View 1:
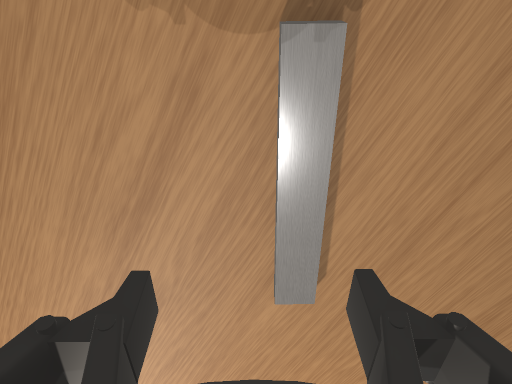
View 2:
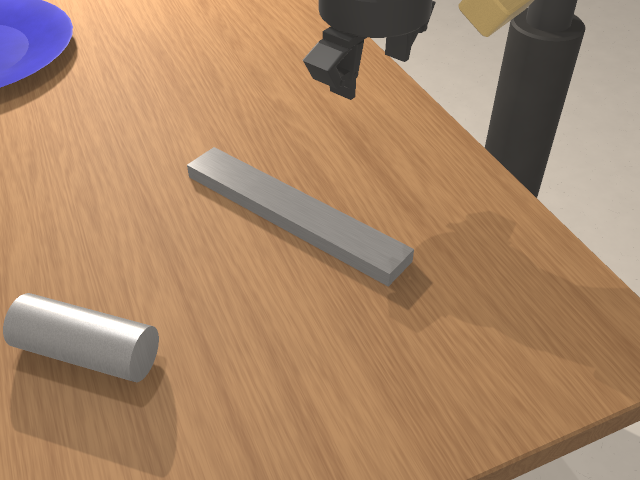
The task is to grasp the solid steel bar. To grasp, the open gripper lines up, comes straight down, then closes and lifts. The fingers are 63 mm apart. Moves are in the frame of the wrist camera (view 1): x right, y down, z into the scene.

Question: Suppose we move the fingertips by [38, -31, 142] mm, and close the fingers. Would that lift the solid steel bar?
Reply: Yes.

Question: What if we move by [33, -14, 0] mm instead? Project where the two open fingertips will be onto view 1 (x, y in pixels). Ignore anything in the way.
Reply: [255, 248] and [450, 247]

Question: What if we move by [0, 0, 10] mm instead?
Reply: [163, 283] and [341, 282]

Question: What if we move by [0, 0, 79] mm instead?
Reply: [197, 249] and [310, 249]

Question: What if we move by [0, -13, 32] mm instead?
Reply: [177, 236] and [328, 236]

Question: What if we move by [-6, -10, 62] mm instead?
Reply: [179, 235] and [304, 235]

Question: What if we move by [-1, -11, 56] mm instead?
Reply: [187, 234] and [316, 234]

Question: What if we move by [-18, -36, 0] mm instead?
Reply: [97, 181] and [293, 180]
